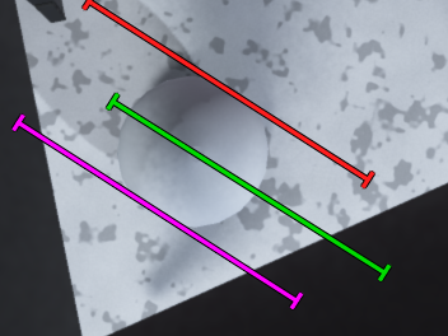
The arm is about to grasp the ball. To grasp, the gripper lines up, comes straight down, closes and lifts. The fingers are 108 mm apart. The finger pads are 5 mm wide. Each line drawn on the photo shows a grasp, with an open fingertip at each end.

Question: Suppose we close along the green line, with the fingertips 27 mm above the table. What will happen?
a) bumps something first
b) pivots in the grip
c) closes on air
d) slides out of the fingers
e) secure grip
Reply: e
